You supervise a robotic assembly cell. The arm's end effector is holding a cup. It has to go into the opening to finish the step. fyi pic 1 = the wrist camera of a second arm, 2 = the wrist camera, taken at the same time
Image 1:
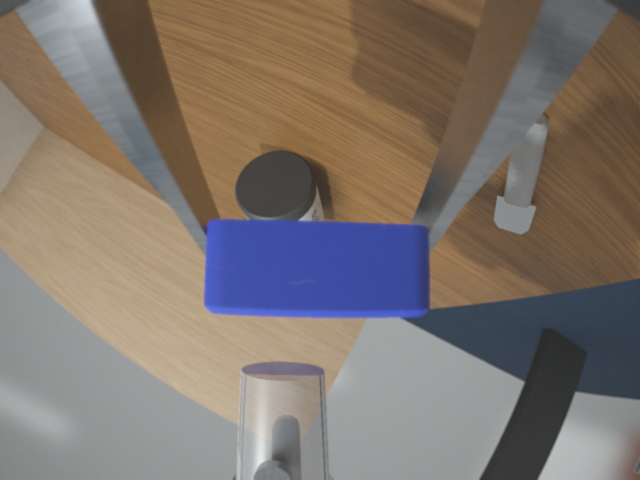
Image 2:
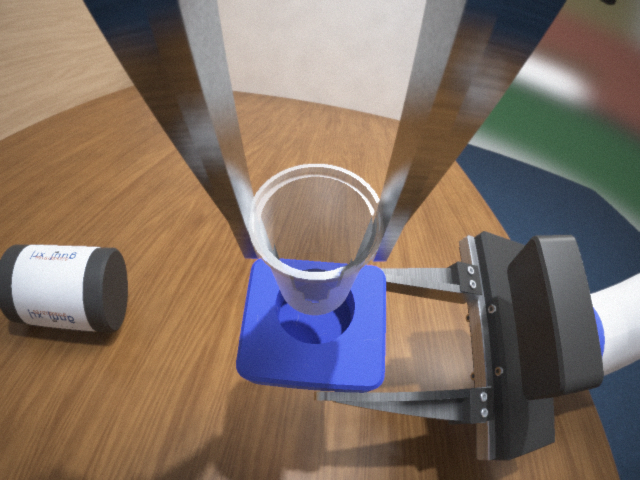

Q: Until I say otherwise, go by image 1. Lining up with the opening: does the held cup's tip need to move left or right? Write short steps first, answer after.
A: Tip at (283, 370), opening at (292, 309)
Gap along the axis ≈ 16.9 mm
Pushed straight in, it lands at (283, 309)
Its miss has a component of 9.1 px left
Scale that way ≈ 3.7 px/mm
Offset = 9.1 / 3.7 = 2.5 mm
=> right
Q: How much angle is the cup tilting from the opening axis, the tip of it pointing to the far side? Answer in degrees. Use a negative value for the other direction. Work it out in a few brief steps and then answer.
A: Tip at (283, 370)
20 mm back along its center line: (282, 435)
If it were straight, that would be at (282, 435)
The difference has a component of 0.0 px to the far side
At about 1.4 px/mm, that's 0.0 / 1.4 = 0.0 mm
Its tail end leans asin(0.0 / 20) = 0° that way
=> 0
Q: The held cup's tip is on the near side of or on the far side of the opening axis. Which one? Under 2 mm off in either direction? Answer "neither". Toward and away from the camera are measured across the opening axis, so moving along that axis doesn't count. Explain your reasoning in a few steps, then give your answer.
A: Image 1: tip at (283, 370), opening at (292, 309)
Image 2: tip at (314, 281), opening at (315, 305)
Let g be the gap along the axis, d the offset away from image 1's camera, and s the offset to the right in image 1
s ≈ -2.5 mm
In image 1 it looks 16.8 mm out along the axis: 1.0 g - 0.06 d = 16.8
In image 2 it looks -0.3 mm across the axis (right is positive): -1.0 d - 0.09 s = -0.3
Solving: g = 16.8 mm, d = 0.5 mm
=> neither
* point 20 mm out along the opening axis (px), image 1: (291, 381)
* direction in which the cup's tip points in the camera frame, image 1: [0.02, -0.99, 0.14]
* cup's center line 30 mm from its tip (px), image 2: (316, 234)
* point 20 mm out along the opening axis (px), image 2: (315, 285)
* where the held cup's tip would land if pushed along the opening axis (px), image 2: (314, 298)
